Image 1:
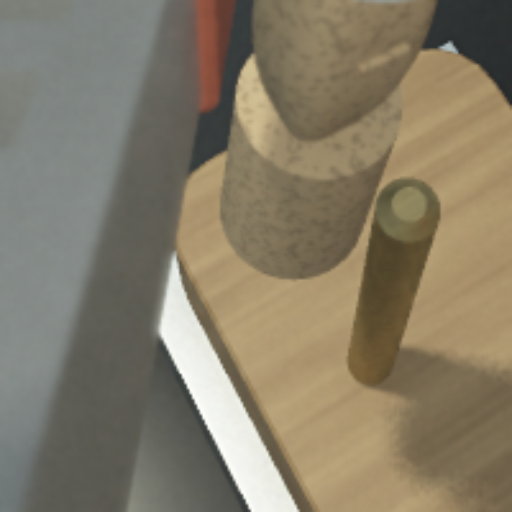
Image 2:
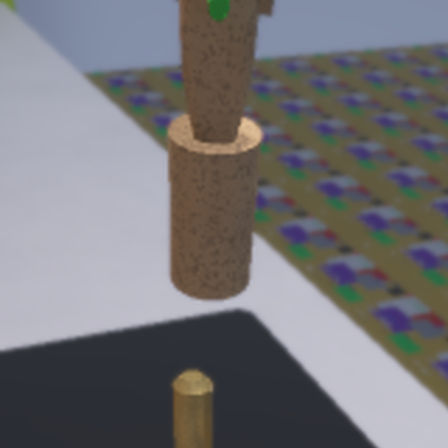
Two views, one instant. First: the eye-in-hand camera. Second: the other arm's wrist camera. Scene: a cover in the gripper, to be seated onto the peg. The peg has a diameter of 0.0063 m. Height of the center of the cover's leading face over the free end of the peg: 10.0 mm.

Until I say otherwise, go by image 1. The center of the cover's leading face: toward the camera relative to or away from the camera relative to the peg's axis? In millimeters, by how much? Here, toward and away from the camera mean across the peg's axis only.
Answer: Toward, 5 mm
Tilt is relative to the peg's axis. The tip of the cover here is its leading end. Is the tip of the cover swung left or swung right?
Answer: It's swung left.
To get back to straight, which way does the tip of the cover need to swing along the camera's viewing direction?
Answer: Away from the camera
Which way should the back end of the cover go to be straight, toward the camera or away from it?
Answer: Toward the camera, by 5.4°.
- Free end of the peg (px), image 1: (409, 204)
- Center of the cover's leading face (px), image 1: (292, 209)
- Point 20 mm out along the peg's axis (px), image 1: (429, 125)
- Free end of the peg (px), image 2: (192, 375)
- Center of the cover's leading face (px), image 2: (209, 278)
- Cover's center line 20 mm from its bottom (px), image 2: (214, 136)
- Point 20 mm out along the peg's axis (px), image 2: (191, 241)
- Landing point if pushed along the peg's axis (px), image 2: (209, 339)
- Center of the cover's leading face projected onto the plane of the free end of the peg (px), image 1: (291, 244)
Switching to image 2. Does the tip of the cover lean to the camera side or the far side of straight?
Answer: It leans to the far side, by 6.8°.
